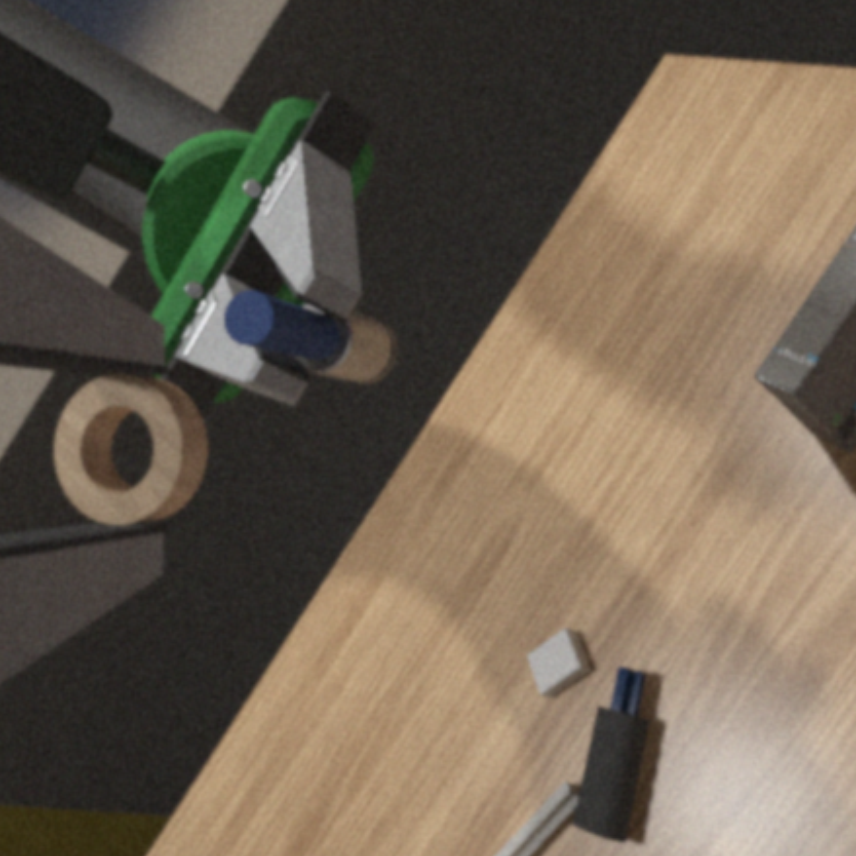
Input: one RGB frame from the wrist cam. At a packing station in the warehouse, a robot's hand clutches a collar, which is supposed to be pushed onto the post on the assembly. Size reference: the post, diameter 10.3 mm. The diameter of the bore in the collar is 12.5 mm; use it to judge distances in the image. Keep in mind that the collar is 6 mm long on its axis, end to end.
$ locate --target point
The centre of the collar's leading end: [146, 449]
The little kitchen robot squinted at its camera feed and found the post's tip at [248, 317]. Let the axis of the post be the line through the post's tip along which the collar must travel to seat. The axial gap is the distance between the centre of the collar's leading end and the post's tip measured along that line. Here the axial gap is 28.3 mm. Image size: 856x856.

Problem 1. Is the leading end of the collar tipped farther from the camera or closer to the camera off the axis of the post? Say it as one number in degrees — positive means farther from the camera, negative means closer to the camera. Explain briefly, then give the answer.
Leading end at [146, 449]
10 mm back along its center line: [96, 449]
If it were straight, that would be at [96, 449]
The difference has a component of 0.0 px farther from the camera
At about 6.1 px/mm, that's 0.0 / 6.1 = 0.0 mm
Its back end leans asin(0.0 / 10) = 0° that way
Answer: 0
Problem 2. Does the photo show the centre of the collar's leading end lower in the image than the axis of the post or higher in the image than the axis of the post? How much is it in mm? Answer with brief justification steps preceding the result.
Leading end at [146, 449], post at [248, 317]
Gap along the axis ≈ 28.3 mm
Pushed straight on, it lands at [251, 448]
Its miss has a component of 129.0 px down in the image
Scale that way ≈ 5.42 px/mm
Offset = 129.0 / 5.42 = 23.8 mm
Answer: lower, 23.8 mm
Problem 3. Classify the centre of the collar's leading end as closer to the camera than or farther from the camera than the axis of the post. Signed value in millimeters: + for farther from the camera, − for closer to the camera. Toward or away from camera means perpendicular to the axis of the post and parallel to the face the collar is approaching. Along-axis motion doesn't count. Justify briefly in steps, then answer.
Leading end at [146, 449], post at [248, 317]
Gap along the axis ≈ 28.3 mm
Pushed straight on, it lands at [251, 448]
Its miss has a component of 20.3 px closer to the camera
Scale that way ≈ 4.8 px/mm
Offset = 20.3 / 4.8 = 4.2 mm
Answer: -4.2
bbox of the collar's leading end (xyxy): [86, 378, 208, 520]
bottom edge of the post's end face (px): [244, 345]
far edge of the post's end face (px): [224, 315]
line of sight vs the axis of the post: 33 degrees
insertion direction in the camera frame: [0.25, 0.03, 0.97]
